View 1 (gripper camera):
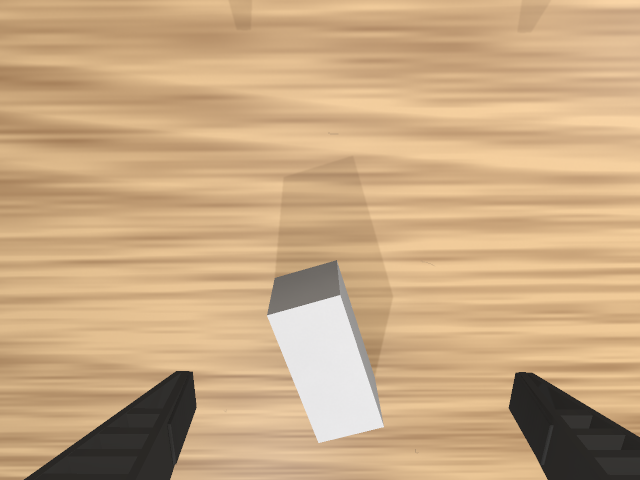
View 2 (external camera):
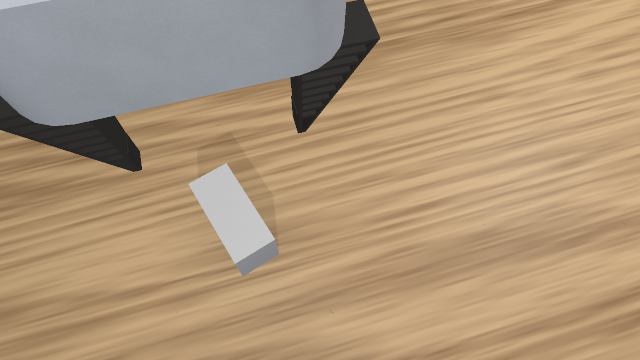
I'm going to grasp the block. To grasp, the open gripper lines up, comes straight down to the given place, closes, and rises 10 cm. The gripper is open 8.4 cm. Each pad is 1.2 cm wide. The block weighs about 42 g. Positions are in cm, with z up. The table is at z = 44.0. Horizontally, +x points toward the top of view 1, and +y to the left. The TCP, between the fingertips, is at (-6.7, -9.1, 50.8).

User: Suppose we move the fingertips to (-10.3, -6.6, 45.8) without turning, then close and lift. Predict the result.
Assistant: It's held firmly, and lifts cleanly.

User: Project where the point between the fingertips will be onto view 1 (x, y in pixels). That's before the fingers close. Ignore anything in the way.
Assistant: (280, 379)

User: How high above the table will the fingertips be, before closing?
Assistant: 1.8 cm

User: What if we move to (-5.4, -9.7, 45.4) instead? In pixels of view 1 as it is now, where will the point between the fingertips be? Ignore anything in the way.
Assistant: (360, 262)

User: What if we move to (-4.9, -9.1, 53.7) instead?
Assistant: (367, 413)

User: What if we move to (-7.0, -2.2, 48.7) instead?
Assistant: (125, 353)
